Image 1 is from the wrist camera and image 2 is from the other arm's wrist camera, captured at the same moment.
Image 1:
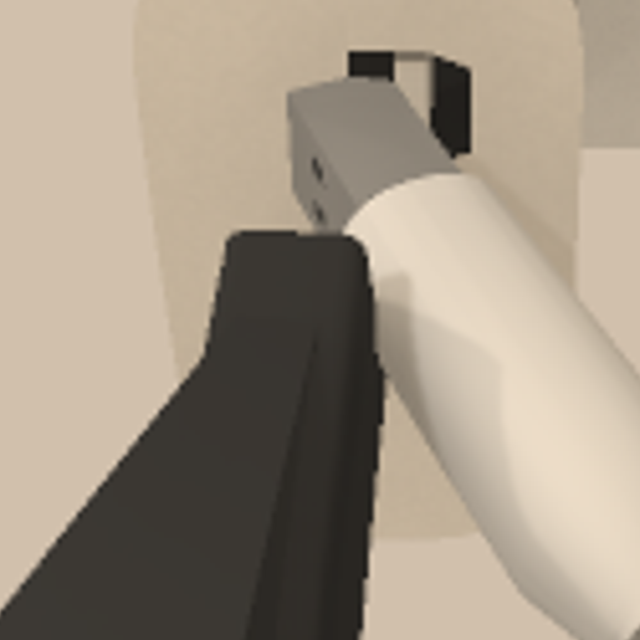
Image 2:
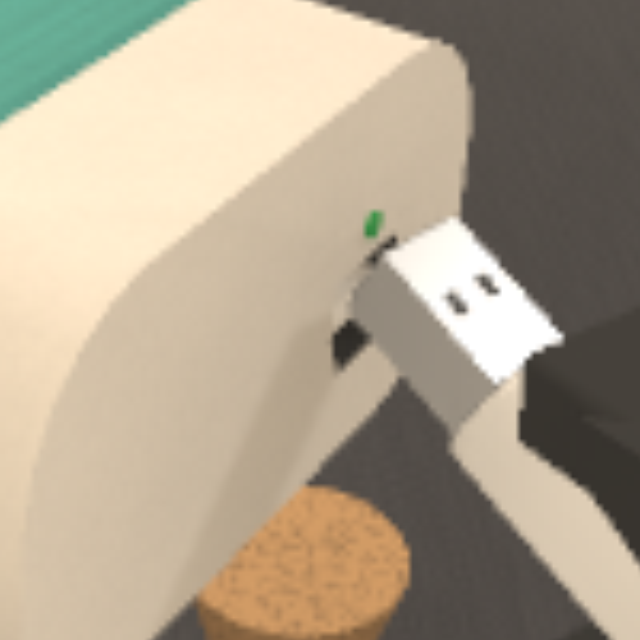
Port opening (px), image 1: (410, 110)
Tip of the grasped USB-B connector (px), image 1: (340, 127)
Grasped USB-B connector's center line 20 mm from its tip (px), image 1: (477, 332)
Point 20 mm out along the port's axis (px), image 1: (393, 277)
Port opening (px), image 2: (362, 306)
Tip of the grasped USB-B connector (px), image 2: (393, 263)
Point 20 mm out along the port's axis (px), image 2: (621, 404)
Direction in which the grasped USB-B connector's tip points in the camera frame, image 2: [-0.65, -0.71, 0.28]
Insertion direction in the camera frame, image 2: [-0.89, -0.28, 0.37]
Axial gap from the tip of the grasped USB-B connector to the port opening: 2.1 mm
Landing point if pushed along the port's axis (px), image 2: (366, 254)
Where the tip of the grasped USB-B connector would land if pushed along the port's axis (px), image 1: (343, 112)
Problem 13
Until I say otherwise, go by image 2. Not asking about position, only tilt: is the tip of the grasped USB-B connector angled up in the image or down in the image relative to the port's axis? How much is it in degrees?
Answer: Up, 28 degrees
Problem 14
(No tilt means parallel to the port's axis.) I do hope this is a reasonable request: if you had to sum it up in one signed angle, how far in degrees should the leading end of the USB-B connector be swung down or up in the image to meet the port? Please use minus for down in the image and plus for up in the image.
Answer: -28°
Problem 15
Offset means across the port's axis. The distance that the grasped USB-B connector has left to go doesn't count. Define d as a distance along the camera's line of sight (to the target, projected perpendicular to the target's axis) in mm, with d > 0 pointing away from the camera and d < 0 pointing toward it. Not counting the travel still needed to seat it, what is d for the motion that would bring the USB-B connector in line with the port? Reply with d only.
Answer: 2.7
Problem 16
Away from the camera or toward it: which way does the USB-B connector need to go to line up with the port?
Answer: away
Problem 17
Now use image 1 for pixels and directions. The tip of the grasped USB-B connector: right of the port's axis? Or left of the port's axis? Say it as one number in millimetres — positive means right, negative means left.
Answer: -4.4
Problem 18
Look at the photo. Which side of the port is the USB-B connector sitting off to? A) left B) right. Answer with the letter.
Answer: A
